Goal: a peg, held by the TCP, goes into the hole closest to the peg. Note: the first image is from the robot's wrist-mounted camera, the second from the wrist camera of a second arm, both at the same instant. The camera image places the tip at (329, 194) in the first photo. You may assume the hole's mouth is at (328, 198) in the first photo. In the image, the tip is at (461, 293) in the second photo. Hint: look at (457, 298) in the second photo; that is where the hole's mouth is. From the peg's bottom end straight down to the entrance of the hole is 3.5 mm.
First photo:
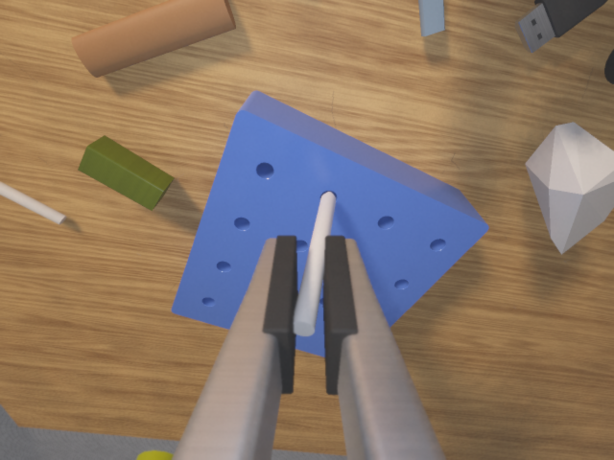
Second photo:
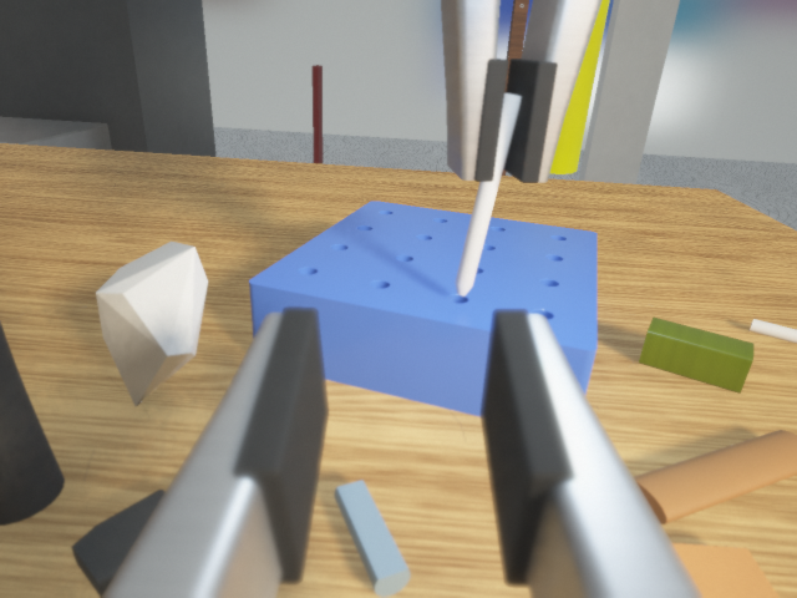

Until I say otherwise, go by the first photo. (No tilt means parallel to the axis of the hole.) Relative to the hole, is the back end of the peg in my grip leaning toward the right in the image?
No

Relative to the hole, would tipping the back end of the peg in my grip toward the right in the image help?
Yes

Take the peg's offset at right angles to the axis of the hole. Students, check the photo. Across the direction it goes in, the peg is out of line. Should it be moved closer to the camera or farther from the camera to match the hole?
Farther

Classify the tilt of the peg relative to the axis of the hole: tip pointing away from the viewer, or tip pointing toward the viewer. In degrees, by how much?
Toward, 1.3°

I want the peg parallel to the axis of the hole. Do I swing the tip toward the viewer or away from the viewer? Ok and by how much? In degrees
Away, 1.3°
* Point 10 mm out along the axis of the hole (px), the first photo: (329, 210)
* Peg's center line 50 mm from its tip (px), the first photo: (311, 285)
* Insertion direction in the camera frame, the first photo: [0.01, -0.58, 0.81]
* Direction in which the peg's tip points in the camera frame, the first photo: [0.16, -0.61, 0.78]
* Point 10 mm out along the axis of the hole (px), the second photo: (460, 272)
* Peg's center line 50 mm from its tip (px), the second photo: (499, 144)
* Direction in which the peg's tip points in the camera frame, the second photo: [-0.19, 0.91, 0.37]
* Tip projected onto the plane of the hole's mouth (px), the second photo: (460, 303)
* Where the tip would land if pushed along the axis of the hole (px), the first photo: (329, 190)

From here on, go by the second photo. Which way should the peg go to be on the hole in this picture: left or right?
left
